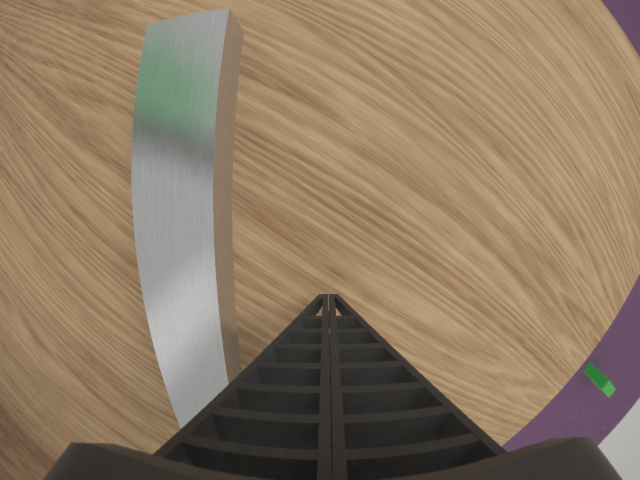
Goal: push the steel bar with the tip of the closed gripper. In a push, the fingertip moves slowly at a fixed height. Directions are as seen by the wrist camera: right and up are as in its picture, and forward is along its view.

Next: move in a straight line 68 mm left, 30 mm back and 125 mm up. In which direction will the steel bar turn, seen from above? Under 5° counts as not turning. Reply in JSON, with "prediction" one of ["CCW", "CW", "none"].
{"prediction": "CCW"}

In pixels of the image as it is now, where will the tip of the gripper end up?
[178, 22]

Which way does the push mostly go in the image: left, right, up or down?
up

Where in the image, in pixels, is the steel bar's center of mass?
[189, 293]

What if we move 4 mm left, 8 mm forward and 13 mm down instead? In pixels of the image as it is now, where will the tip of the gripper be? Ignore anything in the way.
[320, 323]
